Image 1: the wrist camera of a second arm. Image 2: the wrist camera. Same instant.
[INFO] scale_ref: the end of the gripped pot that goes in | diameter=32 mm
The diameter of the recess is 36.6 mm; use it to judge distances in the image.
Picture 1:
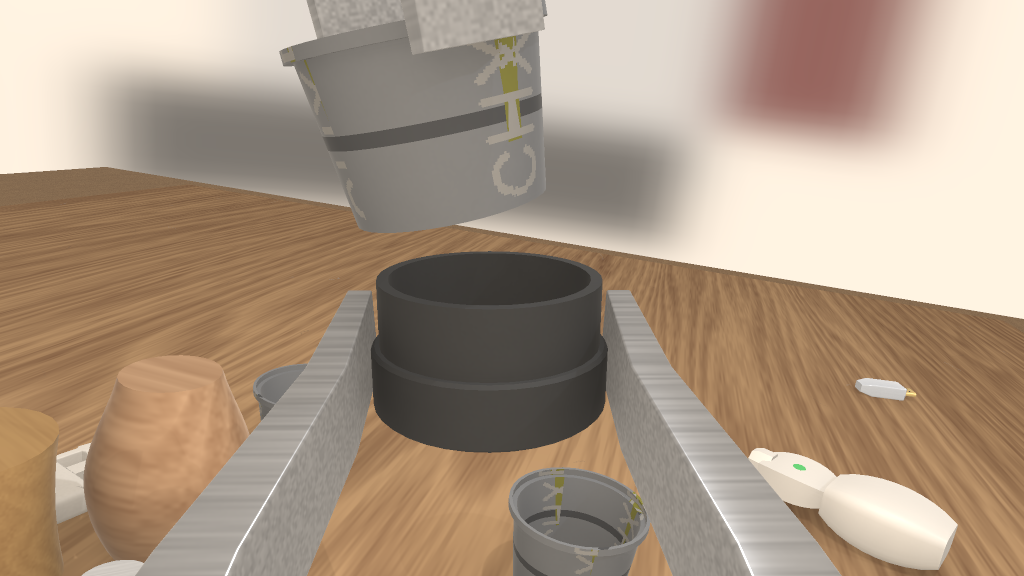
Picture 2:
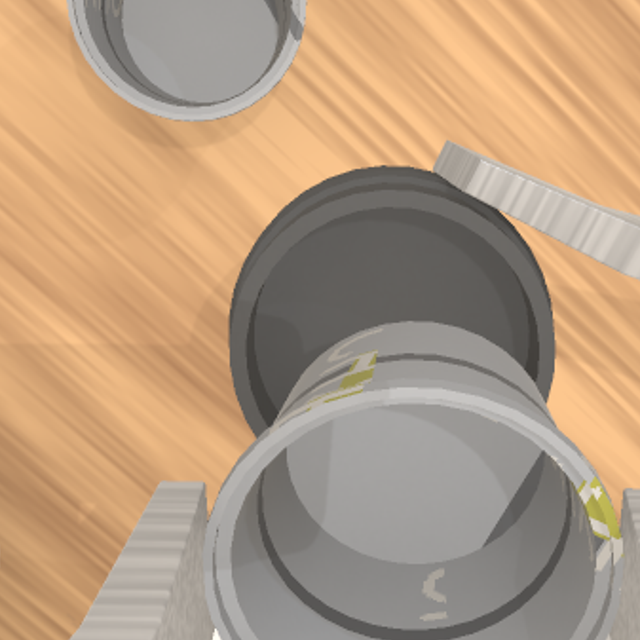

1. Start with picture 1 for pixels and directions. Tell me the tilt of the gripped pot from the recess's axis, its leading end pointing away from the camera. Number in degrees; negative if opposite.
3
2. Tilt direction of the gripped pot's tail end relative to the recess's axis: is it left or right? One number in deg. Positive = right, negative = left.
-11
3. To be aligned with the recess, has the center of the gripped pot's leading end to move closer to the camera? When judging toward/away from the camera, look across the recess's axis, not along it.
no
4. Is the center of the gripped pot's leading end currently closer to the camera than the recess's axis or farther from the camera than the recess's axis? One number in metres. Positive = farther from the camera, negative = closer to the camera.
-0.0057
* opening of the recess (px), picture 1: (489, 275)
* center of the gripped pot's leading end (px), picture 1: (452, 203)
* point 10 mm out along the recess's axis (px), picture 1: (489, 221)
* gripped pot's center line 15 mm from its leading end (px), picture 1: (432, 112)
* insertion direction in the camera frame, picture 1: [-0.01, 0.96, 0.28]
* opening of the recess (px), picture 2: (393, 356)
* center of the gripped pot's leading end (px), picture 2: (416, 450)
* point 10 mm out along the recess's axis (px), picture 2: (394, 373)
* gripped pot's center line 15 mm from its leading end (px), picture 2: (414, 514)
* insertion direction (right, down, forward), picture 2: [-0.06, -0.29, 0.95]
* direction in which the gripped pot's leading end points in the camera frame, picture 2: [-0.02, -0.47, 0.88]
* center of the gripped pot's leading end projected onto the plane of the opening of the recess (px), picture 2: (412, 420)
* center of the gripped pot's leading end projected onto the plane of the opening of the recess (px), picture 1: (453, 284)
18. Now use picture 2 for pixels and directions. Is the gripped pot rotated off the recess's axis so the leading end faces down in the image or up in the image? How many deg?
11° up
